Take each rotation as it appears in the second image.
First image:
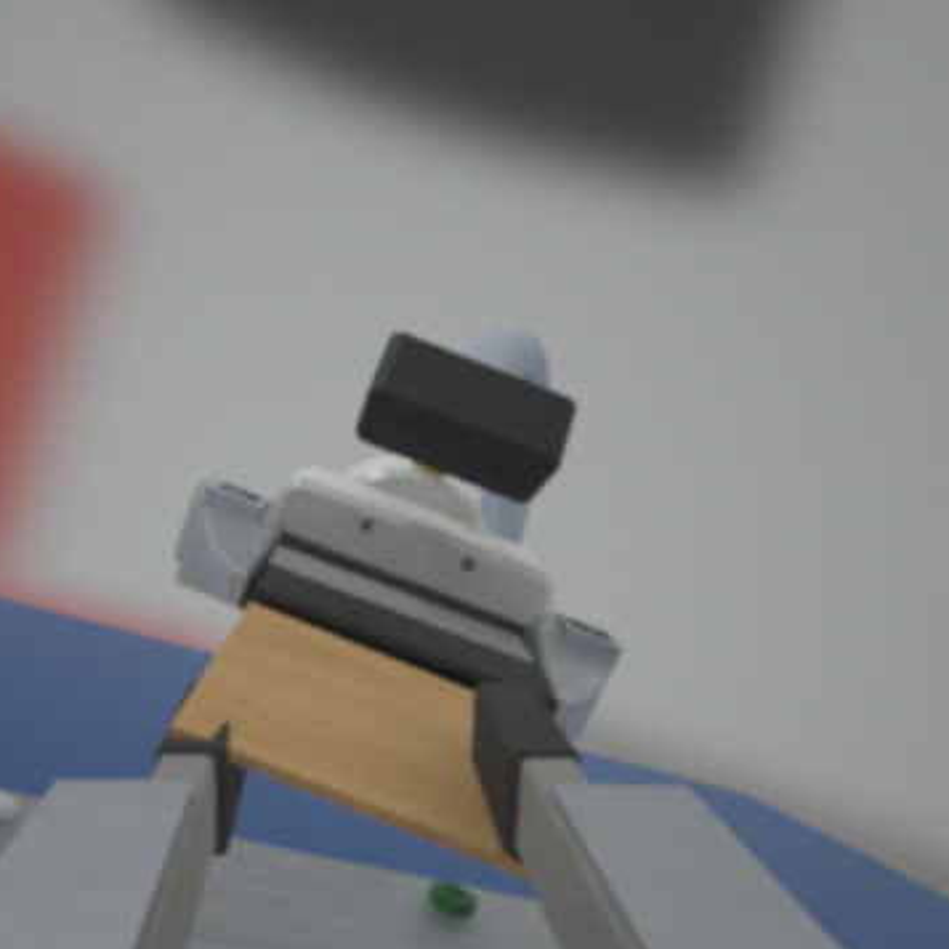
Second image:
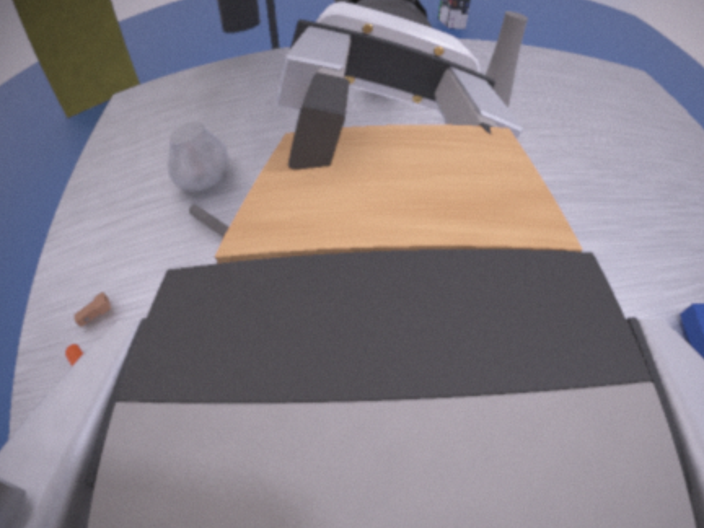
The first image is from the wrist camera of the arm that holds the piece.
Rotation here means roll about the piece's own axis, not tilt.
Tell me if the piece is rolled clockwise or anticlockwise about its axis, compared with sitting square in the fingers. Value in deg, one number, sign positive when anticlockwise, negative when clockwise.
+21
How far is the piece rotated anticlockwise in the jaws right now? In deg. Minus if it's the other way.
+21
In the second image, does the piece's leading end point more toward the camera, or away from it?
toward
